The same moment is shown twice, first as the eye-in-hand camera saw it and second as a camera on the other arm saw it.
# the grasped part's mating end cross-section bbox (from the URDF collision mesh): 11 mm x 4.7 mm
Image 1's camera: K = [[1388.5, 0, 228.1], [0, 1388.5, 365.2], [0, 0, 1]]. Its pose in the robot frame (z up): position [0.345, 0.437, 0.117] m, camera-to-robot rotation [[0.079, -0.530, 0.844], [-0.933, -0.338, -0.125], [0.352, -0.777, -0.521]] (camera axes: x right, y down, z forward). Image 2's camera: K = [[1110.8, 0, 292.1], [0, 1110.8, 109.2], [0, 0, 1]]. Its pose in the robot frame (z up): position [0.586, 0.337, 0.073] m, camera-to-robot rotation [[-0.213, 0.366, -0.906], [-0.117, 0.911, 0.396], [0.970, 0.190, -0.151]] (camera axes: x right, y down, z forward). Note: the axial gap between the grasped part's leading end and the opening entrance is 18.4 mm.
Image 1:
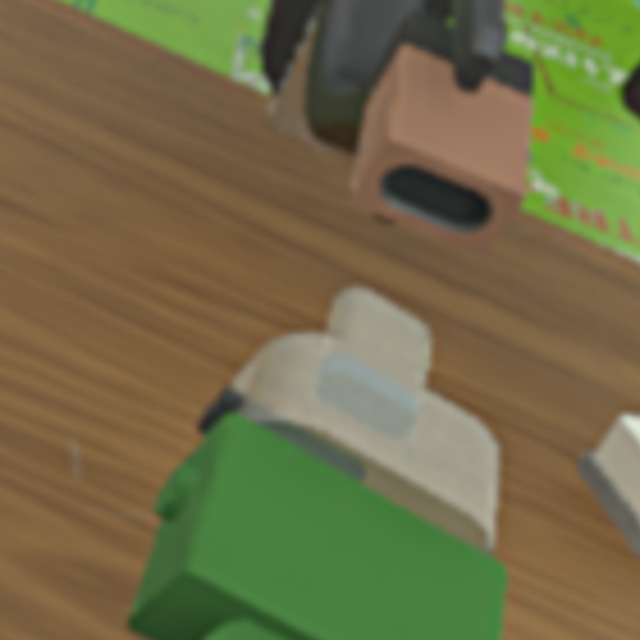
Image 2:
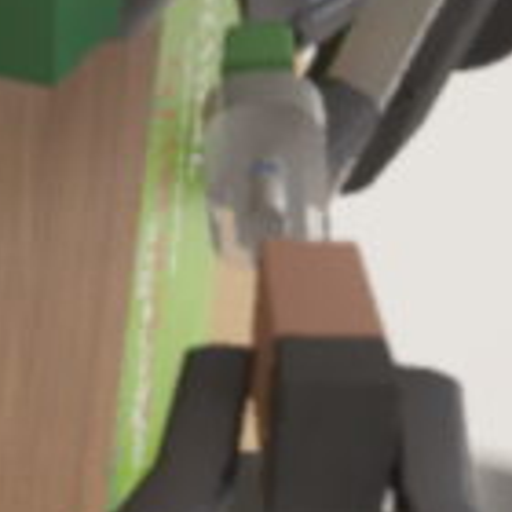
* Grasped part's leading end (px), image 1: (383, 319)
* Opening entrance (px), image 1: (435, 199)
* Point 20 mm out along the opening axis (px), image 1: (417, 332)
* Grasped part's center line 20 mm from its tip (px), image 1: (354, 462)
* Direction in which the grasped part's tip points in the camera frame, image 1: [0.21, -0.68, 0.70]
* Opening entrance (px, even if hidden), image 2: (302, 307)
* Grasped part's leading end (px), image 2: (268, 243)
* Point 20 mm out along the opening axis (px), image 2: (283, 215)
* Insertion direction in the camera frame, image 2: [0.11, 0.41, -0.91]
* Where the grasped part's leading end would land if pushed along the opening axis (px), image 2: (283, 332)
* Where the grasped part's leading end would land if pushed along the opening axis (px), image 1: (402, 199)
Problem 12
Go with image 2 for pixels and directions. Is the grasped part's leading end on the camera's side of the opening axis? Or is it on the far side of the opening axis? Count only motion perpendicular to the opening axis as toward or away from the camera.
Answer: Far side
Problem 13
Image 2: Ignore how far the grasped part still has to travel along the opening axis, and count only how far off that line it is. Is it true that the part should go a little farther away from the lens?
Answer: No
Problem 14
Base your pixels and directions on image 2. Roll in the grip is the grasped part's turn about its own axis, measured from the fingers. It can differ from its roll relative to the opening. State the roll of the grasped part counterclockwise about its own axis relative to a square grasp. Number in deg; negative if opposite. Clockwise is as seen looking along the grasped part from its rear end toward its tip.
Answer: -28
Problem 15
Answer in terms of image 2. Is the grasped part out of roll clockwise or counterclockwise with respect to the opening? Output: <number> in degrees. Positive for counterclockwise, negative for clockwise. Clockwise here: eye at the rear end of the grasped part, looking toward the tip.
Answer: -9
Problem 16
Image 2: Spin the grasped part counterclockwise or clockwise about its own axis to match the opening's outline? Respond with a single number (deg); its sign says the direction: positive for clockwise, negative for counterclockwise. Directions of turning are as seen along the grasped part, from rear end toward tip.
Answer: -9
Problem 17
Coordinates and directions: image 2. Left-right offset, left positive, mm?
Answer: 2.5 mm
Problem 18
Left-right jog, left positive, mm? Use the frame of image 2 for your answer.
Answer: -2.5 mm
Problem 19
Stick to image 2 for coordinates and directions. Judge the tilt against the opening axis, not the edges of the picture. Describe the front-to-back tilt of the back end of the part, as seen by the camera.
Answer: Leaning away from the camera
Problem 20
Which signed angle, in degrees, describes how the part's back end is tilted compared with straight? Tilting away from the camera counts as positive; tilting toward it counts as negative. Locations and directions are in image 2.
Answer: +4°
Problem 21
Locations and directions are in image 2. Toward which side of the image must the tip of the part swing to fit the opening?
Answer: Right
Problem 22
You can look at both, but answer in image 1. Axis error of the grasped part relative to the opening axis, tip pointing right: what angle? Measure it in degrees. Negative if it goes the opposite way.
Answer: +2
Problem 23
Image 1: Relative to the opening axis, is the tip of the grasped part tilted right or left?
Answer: Right
